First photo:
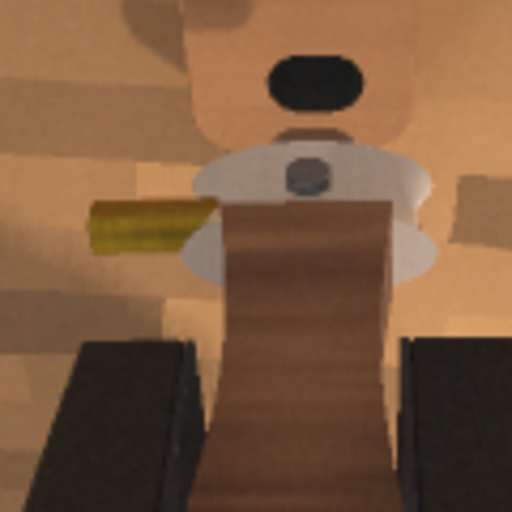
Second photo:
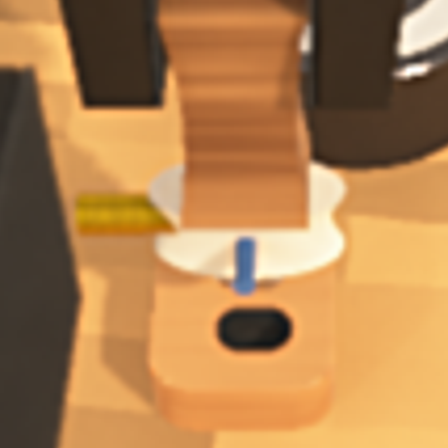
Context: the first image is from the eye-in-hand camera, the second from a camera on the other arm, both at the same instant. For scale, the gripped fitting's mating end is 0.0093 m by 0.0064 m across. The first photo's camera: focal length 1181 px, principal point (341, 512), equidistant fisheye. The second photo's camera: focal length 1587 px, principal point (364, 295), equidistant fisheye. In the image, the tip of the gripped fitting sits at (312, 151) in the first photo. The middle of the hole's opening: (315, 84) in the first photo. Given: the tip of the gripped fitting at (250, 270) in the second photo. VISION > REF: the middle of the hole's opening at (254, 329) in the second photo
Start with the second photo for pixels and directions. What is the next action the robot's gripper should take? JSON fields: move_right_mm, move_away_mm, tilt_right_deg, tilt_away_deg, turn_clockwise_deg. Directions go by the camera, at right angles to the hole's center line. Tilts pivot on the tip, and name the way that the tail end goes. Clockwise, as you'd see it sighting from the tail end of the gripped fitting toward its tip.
{"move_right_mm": 0.0, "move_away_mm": 0.0, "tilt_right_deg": 0, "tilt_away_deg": 0, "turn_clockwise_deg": 0}
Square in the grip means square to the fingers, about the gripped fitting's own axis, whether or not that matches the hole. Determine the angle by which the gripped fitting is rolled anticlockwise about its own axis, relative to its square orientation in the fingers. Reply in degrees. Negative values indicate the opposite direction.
0
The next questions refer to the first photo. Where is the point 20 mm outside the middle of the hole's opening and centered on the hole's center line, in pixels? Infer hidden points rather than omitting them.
(311, 198)
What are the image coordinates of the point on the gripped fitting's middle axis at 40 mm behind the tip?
(301, 464)
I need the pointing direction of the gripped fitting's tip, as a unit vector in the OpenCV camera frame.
[0.01, -0.81, 0.58]
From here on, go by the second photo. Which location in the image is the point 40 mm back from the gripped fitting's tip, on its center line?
(238, 39)
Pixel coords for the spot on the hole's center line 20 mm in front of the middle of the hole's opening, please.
(248, 232)
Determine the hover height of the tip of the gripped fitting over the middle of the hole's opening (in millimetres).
12.4 mm
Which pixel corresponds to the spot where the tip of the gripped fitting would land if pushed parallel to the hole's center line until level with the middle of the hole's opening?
(254, 329)
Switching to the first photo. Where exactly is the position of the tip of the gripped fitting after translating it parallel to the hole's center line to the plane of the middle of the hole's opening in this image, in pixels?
(315, 84)
